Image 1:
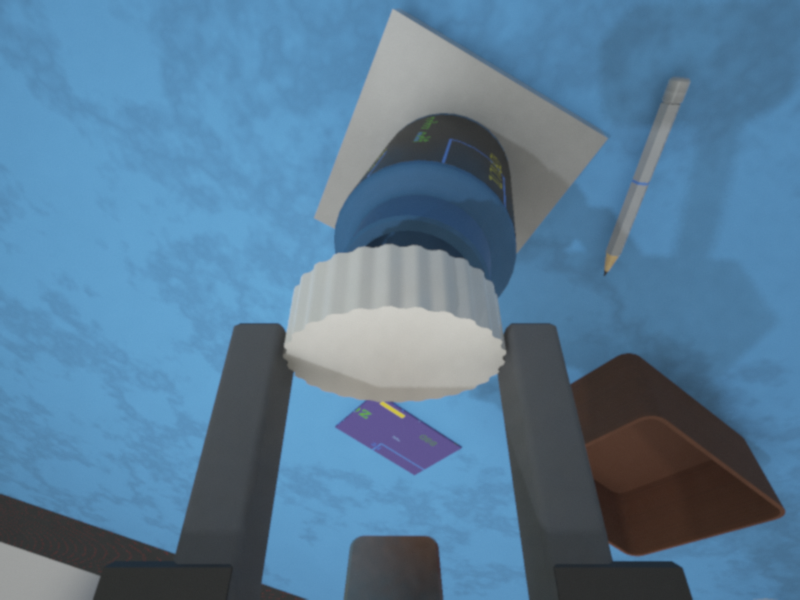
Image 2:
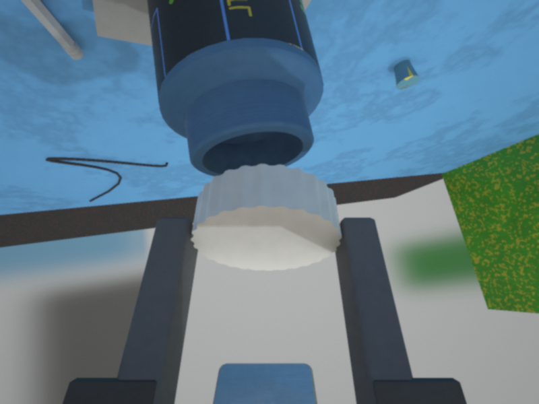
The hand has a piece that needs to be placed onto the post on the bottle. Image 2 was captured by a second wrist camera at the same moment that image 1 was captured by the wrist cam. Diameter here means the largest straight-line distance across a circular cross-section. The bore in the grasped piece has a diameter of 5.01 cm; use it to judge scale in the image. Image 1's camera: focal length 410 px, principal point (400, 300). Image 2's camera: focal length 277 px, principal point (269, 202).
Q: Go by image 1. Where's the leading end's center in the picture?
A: (395, 310)

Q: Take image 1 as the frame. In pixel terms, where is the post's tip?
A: (412, 288)

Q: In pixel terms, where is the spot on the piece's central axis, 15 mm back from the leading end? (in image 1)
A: (394, 361)

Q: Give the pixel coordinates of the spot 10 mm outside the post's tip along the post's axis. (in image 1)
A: (406, 306)

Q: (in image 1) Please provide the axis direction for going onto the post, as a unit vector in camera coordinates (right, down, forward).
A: [0.19, -0.58, 0.80]

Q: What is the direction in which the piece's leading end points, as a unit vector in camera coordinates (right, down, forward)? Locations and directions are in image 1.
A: [0.00, -0.83, 0.55]

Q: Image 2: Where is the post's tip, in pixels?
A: (253, 156)

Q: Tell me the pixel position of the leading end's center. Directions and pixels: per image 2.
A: (266, 209)

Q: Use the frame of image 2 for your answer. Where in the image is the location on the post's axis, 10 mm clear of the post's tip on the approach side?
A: (258, 180)

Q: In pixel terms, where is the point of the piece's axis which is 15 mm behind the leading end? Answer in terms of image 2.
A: (266, 243)

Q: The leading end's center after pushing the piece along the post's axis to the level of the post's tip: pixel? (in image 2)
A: (257, 161)

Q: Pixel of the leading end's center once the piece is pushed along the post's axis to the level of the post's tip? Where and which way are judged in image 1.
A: (408, 271)

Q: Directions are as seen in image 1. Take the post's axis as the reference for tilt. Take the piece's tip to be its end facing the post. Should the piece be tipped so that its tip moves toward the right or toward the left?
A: Its tip should move toward the right.

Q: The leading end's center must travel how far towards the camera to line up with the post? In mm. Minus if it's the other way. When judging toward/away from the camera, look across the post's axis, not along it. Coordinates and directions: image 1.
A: -6

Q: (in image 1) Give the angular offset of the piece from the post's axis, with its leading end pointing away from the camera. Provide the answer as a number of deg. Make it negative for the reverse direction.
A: -18

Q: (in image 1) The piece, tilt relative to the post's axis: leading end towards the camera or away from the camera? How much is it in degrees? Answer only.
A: towards, 18°

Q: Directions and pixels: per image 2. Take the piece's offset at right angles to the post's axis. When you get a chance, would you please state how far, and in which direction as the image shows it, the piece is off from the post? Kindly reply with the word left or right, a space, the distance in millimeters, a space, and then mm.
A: right 1 mm

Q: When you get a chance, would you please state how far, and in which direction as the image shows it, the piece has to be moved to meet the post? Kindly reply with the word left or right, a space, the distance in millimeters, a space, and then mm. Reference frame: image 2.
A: left 1 mm

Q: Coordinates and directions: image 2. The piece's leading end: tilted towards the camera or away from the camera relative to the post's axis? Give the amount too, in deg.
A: away, 21°
